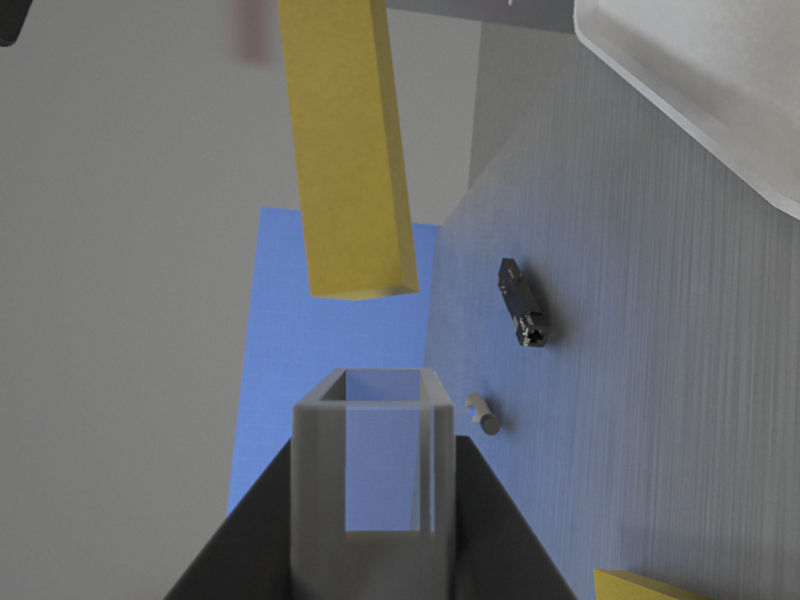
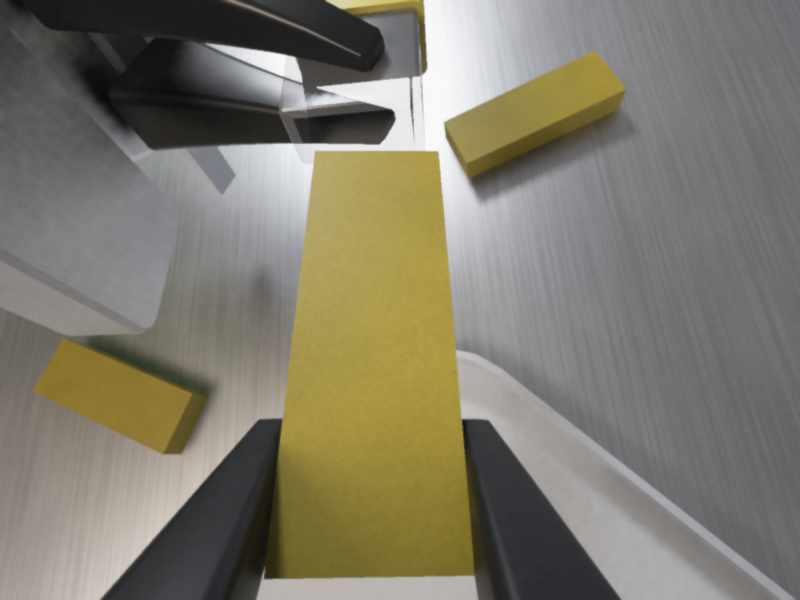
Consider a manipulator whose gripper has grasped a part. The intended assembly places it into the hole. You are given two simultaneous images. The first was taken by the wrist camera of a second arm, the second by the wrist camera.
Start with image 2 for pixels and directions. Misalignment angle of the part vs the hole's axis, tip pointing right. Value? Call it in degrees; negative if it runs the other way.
0

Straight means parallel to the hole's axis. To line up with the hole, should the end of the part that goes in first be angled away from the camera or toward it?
toward

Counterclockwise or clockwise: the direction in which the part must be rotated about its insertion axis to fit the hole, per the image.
counterclockwise

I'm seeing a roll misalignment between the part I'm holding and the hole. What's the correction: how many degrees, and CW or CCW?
7° CCW

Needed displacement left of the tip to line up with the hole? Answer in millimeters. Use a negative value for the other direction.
4.6

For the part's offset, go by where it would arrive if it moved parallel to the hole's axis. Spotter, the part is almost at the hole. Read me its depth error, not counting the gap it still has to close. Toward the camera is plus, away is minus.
+1.8 mm
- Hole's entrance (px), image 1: (379, 382)
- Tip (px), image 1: (374, 294)
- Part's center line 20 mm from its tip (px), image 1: (358, 154)
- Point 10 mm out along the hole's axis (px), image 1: (379, 304)
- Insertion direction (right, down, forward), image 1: [0.00, 1.00, -0.02]
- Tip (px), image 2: (377, 172)
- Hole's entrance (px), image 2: (356, 134)
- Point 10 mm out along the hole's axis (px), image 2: (354, 171)
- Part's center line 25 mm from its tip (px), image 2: (376, 276)
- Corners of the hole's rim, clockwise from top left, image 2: (292, 118), (410, 107), (414, 148), (309, 157)
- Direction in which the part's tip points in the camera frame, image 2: [-0.01, -0.86, 0.51]
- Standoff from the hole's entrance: 11.5 mm
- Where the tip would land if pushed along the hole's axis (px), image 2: (378, 128)
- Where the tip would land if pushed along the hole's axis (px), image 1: (374, 376)

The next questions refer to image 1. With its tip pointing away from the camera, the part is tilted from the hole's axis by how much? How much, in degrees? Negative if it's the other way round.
-1
